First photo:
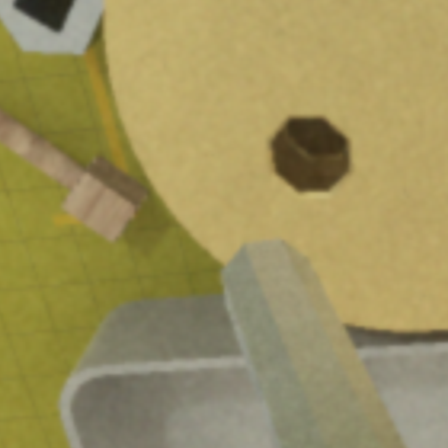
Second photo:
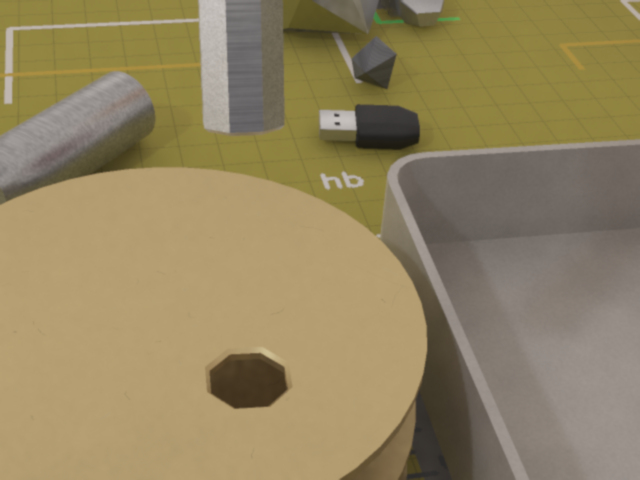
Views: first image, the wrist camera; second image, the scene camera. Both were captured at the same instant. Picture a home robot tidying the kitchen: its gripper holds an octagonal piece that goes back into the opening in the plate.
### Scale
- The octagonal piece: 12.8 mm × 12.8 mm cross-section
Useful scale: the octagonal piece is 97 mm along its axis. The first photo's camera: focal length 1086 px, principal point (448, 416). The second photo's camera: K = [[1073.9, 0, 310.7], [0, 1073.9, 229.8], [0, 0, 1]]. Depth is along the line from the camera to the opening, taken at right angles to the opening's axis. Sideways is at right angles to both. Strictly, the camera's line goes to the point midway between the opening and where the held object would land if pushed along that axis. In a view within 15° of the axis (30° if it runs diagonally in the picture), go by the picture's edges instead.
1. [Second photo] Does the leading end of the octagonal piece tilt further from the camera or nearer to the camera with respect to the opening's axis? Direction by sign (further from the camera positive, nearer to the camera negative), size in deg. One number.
-18

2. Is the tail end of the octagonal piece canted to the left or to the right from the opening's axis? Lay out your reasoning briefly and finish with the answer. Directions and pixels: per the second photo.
Leading end at (243, 127)
10 mm back along its center line: (241, 65)
If it were straight, that would be at (244, 72)
The difference has a component of 3.0 px to the left
At about 6.36 px/mm, that's 3.0 / 6.36 = 0.5 mm
Its tail end leans asin(0.5 / 10) = 3° that way, so its leading end points to the right
Answer: left

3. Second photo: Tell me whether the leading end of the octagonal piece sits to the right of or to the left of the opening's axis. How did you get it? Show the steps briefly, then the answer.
Leading end at (243, 127), opening at (248, 376)
Gap along the axis ≈ 56.2 mm
Pushed straight in, it lands at (239, 375)
Its miss has a component of 9.3 px to the left
Scale that way ≈ 5.18 px/mm
Offset = 9.3 / 5.18 = 1.8 mm
Answer: left

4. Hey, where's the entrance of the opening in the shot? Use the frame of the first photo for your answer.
(309, 157)

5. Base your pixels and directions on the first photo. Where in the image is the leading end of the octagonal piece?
(266, 279)

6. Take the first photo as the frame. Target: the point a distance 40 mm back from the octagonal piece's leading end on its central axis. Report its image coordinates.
(323, 415)

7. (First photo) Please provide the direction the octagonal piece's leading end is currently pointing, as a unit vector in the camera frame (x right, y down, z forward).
[-0.30, -0.50, 0.81]

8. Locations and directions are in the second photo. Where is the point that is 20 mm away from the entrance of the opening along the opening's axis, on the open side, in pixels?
(250, 298)

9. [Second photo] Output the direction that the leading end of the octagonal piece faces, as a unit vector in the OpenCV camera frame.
[0.01, 0.95, 0.32]

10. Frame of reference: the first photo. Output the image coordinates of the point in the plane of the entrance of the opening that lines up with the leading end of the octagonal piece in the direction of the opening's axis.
(311, 148)

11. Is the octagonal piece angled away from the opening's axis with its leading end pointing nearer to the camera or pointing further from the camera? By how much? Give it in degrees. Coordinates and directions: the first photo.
further, 8 degrees

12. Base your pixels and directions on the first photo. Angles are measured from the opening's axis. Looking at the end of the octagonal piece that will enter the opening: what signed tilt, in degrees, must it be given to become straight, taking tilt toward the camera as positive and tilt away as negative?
8°

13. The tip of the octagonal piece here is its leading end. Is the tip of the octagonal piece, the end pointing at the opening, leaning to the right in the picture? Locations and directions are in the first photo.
No

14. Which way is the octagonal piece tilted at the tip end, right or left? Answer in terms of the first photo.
Left
